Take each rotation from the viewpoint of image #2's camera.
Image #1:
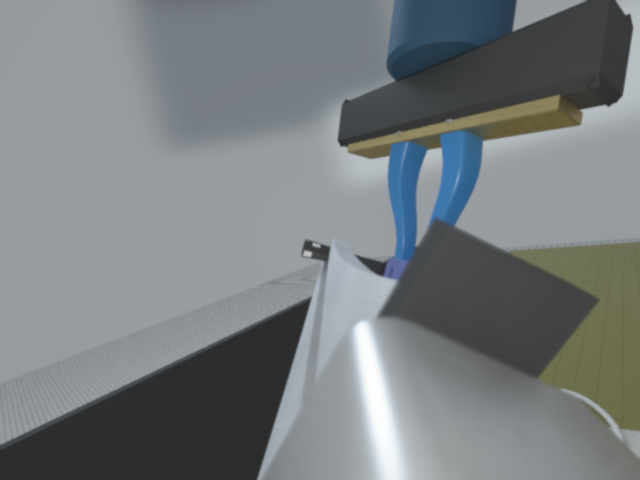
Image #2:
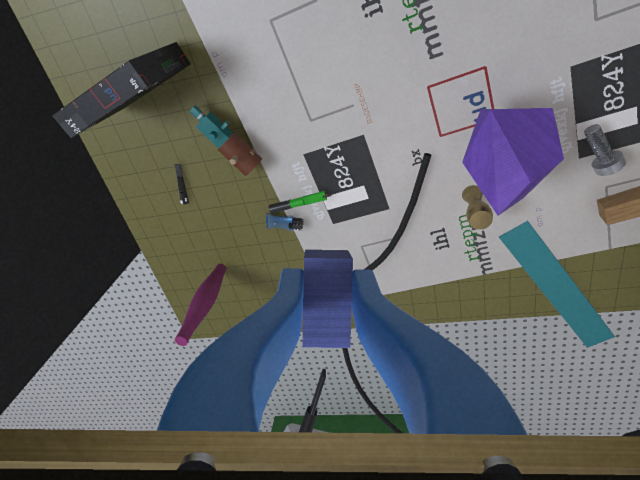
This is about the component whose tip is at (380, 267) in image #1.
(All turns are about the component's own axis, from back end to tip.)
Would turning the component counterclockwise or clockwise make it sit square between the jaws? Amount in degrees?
21.3 deg counterclockwise
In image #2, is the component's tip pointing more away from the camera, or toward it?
Toward
